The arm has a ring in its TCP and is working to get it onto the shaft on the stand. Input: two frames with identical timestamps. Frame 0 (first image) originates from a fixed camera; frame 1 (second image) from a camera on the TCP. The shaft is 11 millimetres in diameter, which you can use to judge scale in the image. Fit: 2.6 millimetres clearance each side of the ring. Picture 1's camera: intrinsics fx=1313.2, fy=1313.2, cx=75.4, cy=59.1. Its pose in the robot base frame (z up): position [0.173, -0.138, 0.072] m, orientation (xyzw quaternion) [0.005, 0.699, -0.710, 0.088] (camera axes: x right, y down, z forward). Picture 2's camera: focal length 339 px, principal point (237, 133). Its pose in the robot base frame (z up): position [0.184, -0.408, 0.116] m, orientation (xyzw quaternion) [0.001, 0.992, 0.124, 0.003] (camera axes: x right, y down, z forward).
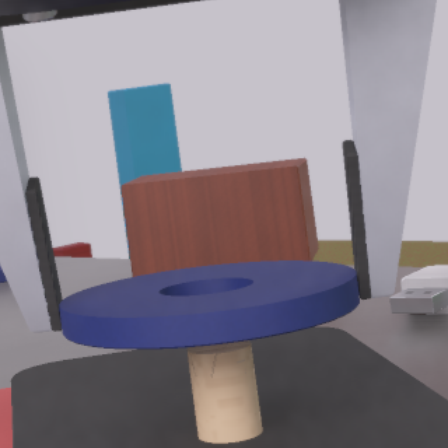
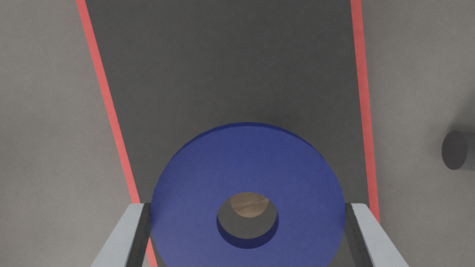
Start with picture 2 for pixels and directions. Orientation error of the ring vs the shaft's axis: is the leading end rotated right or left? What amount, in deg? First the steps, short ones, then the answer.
Leading end at (247, 212)
10 mm back along its center line: (248, 231)
If it were straight, that would be at (248, 231)
The difference has a component of 0.2 px right
At about 4.09 px/mm, that's 0.2 / 4.09 = 0.0 mm
Its tail end leans asin(0.0 / 10) = 0° that way
Final answer: 0°
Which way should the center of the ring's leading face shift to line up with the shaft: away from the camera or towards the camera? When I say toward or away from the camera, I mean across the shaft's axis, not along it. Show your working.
Picture 2: leading end at (247, 212), shaft at (249, 200)
Picture 1: leading end at (209, 316), shaft at (218, 346)
Let g be the gap along the axis, d the offset away from picture 2's camera, and s the offset to the right in picture 2
s ≈ -0.8 mm
In picture 2 it looks 3.1 mm out along the axis: 0.43 g + 0.9 d + 0.01 s = 3.1
In picture 1 it looks 5.2 mm out along the axis: 0.98 g - 0.2 d = 5.2
Solving: g = 5.5 mm, d = 0.8 mm
Final answer: towards
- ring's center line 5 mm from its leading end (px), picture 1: (206, 286)
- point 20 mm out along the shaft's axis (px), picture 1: (203, 230)
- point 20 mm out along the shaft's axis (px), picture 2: (252, 238)
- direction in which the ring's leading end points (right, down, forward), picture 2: [0.00, -0.24, 0.97]
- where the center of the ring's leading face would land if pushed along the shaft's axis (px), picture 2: (246, 203)
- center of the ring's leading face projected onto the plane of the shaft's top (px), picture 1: (214, 348)
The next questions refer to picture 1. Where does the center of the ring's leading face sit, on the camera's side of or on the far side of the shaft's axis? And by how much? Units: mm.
camera's side, 0.9 mm
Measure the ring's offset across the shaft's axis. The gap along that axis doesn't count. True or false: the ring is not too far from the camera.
True
